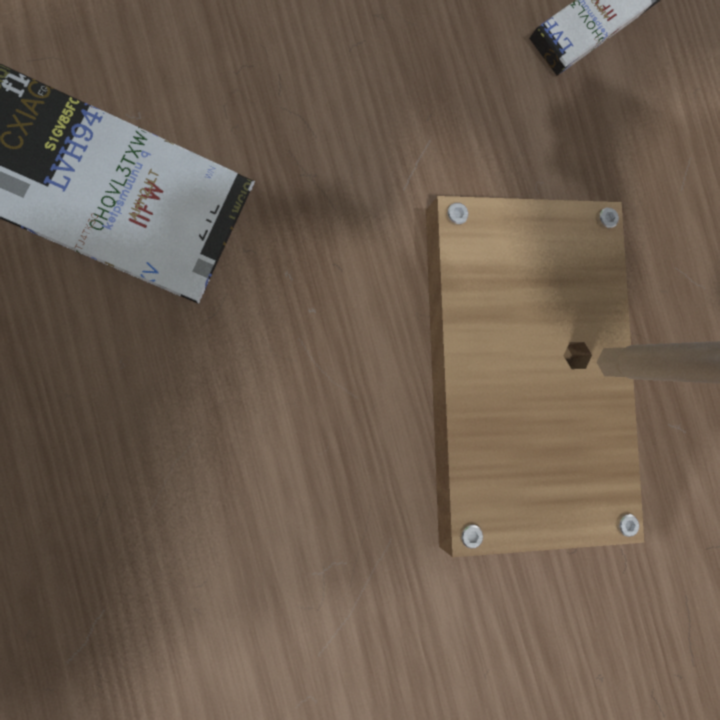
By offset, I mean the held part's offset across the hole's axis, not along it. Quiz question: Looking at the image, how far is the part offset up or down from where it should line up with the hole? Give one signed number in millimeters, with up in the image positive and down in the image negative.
-3.2 mm
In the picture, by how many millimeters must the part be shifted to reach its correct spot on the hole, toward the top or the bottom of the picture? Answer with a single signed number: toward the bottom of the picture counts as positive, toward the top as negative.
-3.2 mm
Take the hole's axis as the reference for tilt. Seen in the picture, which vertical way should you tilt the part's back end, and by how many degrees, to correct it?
Up, 5°
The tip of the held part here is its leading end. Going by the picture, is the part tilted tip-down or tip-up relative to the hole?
tip-up
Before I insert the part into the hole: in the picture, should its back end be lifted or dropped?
Lifted
